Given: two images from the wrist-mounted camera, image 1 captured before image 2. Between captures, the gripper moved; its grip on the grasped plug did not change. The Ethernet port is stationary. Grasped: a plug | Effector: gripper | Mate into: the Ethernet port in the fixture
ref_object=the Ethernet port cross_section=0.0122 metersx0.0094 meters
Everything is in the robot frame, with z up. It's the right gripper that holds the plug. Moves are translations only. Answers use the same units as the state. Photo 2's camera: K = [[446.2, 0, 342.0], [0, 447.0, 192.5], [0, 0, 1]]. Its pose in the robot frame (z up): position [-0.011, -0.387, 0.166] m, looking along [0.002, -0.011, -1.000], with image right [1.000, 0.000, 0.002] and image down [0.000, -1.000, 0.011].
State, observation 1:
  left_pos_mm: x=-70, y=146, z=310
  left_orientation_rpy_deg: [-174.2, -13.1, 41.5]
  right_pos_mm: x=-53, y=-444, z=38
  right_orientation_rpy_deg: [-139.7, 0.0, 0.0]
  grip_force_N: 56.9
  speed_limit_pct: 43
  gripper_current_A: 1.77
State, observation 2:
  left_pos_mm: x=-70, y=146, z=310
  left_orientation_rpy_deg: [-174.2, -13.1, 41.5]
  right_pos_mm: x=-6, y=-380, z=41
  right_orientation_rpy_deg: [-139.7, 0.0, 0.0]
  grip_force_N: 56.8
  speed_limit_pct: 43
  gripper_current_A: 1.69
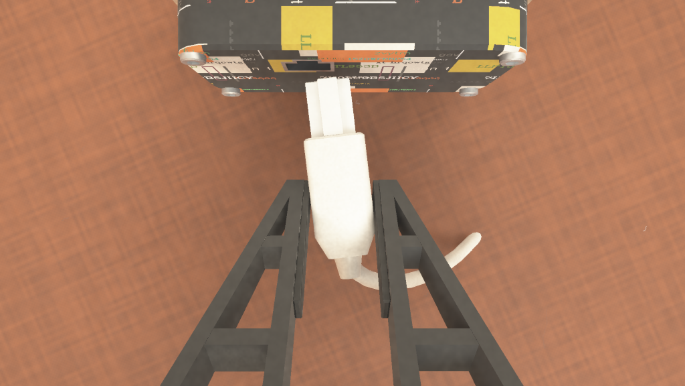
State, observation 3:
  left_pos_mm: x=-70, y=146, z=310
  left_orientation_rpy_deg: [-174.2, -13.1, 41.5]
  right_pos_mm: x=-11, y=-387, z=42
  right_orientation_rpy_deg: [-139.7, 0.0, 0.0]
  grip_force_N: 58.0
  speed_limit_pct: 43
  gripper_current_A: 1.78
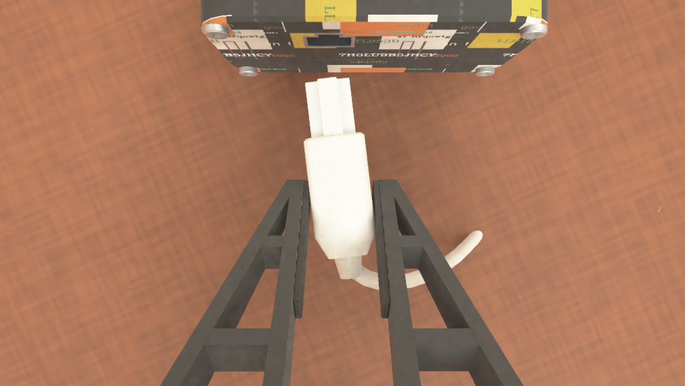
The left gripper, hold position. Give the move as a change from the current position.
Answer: x=0, y=0, z=0
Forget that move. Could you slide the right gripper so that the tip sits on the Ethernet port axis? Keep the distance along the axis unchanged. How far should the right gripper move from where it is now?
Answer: x=0, y=0, z=-5
